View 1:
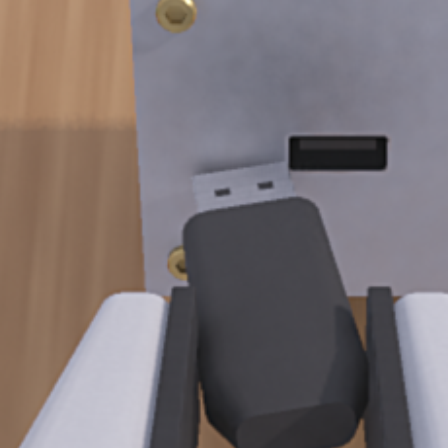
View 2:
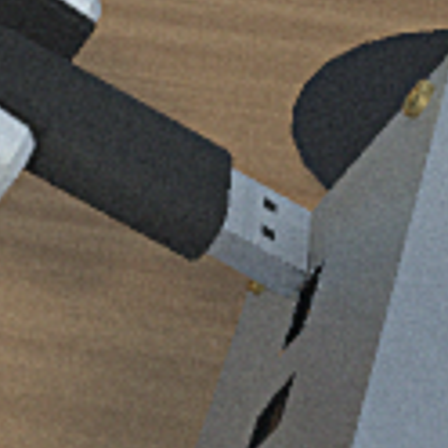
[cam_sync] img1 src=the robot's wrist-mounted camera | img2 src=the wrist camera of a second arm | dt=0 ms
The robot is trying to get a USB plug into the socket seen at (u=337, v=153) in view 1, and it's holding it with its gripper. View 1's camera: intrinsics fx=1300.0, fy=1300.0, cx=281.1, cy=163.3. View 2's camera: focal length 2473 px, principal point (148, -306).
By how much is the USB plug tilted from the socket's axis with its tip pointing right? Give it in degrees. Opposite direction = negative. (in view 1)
-7.5

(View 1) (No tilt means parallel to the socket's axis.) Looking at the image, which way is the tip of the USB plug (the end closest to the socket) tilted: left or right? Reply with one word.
left

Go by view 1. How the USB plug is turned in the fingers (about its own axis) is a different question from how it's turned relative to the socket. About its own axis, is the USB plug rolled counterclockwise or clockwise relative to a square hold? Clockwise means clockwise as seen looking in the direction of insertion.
counterclockwise

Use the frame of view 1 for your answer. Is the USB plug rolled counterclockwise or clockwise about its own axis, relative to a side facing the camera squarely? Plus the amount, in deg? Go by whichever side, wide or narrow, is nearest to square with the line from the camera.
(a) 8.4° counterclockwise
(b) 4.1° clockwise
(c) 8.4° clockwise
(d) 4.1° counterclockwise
b

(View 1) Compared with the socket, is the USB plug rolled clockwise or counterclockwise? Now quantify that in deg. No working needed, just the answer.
6.2° counterclockwise

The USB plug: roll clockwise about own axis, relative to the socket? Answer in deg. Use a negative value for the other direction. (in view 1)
-6.2

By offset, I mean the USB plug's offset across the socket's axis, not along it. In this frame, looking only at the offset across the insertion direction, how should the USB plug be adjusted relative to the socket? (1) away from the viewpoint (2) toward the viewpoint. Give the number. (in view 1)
2

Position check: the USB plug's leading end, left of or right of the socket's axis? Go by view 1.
left

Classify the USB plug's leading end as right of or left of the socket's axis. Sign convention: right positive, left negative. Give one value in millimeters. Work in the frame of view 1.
-12.1
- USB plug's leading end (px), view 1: (241, 183)
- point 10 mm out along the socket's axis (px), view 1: (341, 190)
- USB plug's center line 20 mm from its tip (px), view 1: (259, 266)
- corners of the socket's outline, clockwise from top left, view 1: (288, 135), (388, 135), (386, 170), (288, 170)
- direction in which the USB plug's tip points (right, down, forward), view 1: [-0.13, -0.45, 0.88]
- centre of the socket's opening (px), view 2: (303, 306)
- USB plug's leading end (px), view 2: (300, 254)
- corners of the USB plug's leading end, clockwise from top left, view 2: (311, 211), (308, 274), (288, 300), (291, 236)
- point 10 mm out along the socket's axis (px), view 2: (230, 256)
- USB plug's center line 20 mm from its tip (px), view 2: (156, 174)
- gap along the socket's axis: 0.9 mm
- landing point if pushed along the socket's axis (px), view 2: (306, 259)
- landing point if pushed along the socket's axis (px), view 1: (241, 180)

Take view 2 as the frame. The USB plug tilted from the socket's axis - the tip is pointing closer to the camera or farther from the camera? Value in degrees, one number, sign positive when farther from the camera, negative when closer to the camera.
5.7

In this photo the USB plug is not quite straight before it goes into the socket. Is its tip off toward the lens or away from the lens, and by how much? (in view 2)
Away from the lens, 5.7°
